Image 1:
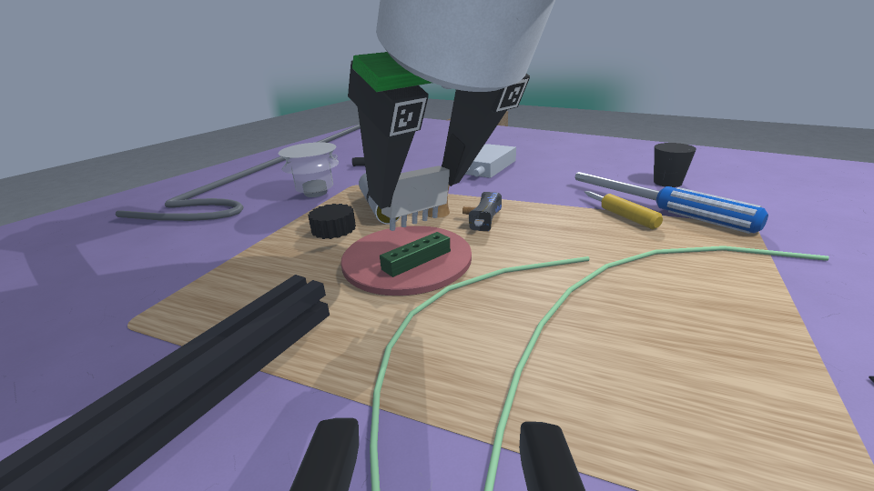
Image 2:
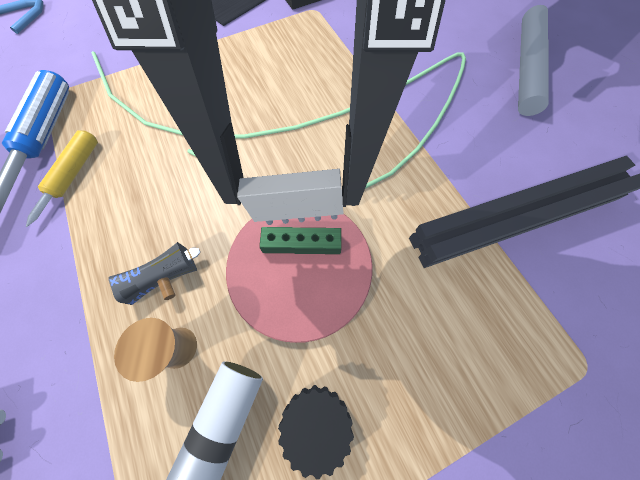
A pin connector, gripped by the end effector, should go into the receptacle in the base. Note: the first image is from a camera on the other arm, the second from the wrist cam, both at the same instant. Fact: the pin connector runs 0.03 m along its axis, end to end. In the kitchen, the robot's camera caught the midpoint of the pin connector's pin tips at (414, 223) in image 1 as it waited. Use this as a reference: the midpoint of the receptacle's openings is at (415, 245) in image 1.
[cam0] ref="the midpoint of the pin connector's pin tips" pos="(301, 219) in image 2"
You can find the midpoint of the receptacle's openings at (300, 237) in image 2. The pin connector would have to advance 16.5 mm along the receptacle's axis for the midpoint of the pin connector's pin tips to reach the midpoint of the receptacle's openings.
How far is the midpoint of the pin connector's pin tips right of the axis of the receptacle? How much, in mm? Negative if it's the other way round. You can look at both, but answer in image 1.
+0.4

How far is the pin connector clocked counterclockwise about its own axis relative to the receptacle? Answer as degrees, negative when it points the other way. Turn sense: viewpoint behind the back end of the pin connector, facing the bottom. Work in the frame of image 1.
+3

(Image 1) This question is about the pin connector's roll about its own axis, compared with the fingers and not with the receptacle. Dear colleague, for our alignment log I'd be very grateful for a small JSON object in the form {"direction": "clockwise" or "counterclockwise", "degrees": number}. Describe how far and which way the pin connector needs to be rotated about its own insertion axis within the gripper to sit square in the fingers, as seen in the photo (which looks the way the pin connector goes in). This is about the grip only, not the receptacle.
{"direction": "clockwise", "degrees": 3}

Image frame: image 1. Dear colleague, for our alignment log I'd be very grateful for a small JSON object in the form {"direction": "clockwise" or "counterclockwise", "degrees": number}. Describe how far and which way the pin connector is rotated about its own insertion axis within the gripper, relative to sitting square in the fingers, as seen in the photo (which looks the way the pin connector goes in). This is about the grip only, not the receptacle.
{"direction": "counterclockwise", "degrees": 3}

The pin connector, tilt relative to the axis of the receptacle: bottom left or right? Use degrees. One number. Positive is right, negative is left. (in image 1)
-7

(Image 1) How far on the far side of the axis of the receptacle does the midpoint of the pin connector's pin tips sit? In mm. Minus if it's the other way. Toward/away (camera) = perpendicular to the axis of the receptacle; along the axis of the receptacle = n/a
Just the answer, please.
-3.4

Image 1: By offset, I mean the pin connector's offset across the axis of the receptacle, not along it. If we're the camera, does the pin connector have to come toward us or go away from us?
away from us
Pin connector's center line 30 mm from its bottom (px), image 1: (417, 173)
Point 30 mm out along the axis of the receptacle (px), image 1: (411, 199)
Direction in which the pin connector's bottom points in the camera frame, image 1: [-0.08, 0.89, 0.45]
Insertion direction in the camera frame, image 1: [0.05, 0.89, 0.46]
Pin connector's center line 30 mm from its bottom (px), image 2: (288, 182)
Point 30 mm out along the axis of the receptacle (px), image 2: (295, 212)
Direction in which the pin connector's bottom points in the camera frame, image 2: [0.11, 0.42, 0.90]
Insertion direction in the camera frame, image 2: [0.01, 0.35, 0.94]
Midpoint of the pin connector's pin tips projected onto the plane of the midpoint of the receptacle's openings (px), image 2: (303, 232)
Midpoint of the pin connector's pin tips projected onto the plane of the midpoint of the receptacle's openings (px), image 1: (416, 248)

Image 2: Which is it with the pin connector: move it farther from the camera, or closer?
Move it closer to the camera, 2.6 mm.
